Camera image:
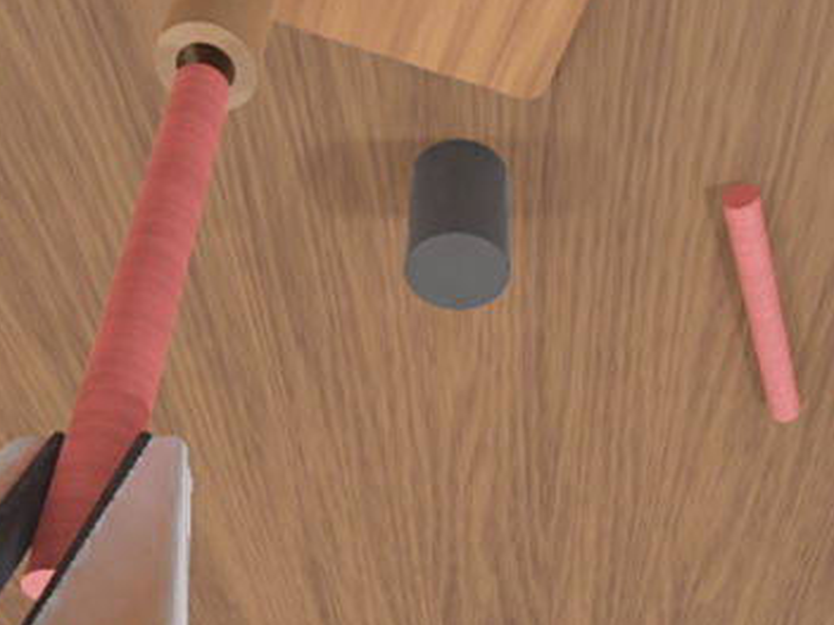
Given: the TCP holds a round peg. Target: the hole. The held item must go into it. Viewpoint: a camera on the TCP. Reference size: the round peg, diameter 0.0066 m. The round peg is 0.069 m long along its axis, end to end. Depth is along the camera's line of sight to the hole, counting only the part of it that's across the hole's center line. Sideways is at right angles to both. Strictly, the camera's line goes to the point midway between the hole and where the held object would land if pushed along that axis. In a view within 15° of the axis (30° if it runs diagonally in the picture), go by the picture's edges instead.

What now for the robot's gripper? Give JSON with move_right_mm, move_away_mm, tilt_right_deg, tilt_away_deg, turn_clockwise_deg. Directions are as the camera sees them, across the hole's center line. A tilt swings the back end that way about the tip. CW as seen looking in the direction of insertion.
{"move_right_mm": -0.2, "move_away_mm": -0.3, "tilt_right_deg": 0, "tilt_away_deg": 0, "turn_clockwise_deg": 0}
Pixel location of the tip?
[201, 87]
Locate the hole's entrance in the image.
[205, 68]
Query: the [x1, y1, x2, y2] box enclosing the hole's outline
[175, 41, 235, 93]
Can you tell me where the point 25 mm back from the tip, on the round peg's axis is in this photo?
[163, 226]
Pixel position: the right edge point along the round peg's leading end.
[228, 97]
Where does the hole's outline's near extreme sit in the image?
[212, 44]
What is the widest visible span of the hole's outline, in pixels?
63 px
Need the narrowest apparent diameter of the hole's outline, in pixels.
48 px
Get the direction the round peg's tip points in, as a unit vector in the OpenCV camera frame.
[0.00, -0.79, 0.62]
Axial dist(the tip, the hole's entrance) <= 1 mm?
No
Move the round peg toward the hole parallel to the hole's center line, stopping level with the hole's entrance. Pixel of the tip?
[206, 70]
